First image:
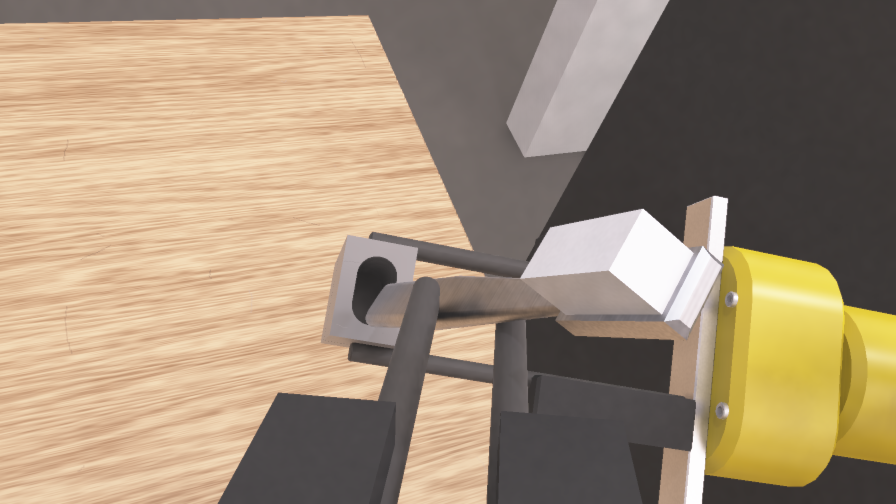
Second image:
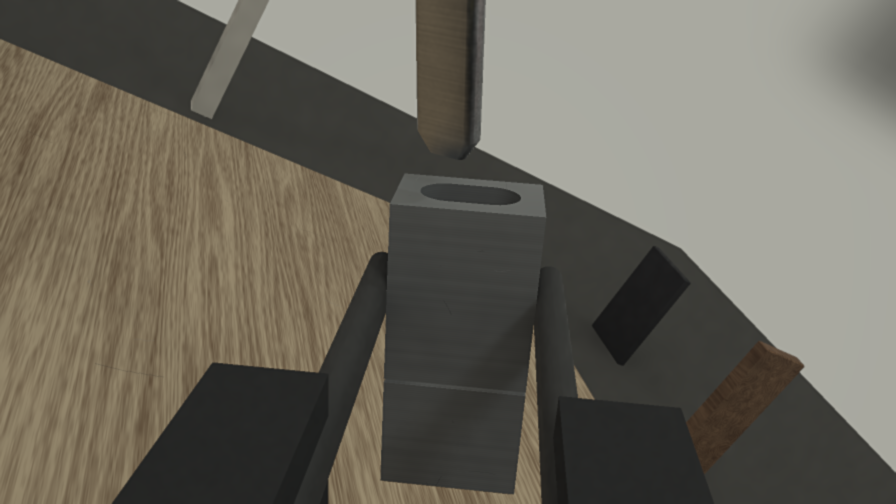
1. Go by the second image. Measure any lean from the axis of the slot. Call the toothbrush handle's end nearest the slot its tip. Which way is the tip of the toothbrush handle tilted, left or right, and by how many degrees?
Right, 2 degrees
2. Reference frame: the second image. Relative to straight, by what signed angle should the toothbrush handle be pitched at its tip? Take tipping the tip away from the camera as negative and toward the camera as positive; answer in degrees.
+12°
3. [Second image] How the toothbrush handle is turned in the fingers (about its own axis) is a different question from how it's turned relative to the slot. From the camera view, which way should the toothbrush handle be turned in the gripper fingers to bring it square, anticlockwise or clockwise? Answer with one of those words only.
anticlockwise
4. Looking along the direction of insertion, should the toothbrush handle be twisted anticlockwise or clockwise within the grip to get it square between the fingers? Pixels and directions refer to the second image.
anticlockwise
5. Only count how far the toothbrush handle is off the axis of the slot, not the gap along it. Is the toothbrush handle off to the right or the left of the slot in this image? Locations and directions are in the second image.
The left
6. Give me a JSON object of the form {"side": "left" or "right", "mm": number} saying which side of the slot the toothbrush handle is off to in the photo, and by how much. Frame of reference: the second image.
{"side": "left", "mm": 4.7}
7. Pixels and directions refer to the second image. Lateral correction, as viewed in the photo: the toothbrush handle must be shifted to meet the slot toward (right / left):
Right
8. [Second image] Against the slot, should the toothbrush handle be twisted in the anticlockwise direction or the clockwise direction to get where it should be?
anticlockwise
